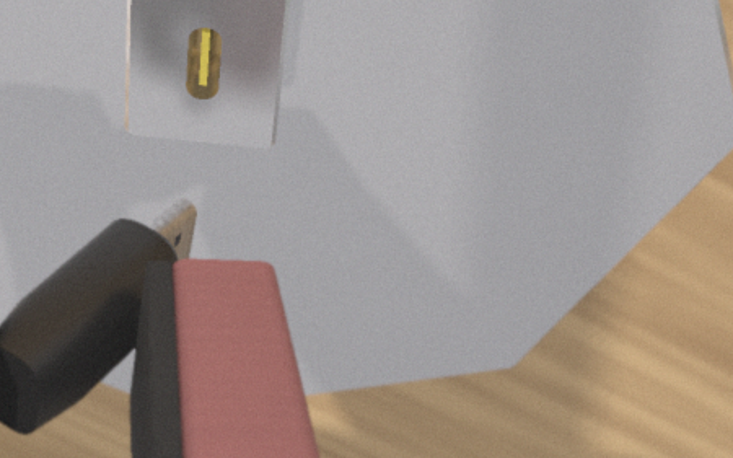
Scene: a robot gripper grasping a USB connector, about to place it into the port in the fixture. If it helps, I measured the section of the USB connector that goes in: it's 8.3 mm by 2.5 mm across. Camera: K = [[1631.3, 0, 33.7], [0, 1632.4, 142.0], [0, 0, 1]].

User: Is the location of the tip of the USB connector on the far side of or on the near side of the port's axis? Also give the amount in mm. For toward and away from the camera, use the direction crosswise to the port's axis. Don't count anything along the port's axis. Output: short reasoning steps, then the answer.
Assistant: Tip at [183, 231], port at [203, 64]
Gap along the axis ≈ 10.8 mm
Pushed straight in, it lands at [194, 155]
Its miss has a component of 91.5 px to the far side
Scale that way ≈ 7.57 px/mm
Offset = 91.5 / 7.57 = 12.1 mm
Answer: far side, 12.1 mm
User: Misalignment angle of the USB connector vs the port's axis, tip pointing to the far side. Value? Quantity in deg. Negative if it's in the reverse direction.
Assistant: 5
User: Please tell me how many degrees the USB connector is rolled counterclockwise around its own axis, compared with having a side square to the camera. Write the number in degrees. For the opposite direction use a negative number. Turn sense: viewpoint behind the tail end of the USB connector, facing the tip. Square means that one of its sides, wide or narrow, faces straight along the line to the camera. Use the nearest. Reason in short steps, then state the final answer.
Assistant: Across its tip, its midline runs from [172, 225] to [194, 236]
Square to the camera, that would run from [174, 221] to [192, 240]
So it's rolled about 28° counterclockwise
Answer: 28
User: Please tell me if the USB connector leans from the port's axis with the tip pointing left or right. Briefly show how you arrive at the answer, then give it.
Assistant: Tip at [183, 231]
20 mm back along its center line: [59, 342]
If it were straight, that would be at [159, 392]
The difference has a component of 106.2 px left
At about 11.34 px/mm, that's 106.2 / 11.34 = 9.4 mm
Its tail end leans asin(9.4 / 20) = 28° that way, so its tip points right
Answer: right
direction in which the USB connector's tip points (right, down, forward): [0.61, -0.46, 0.65]
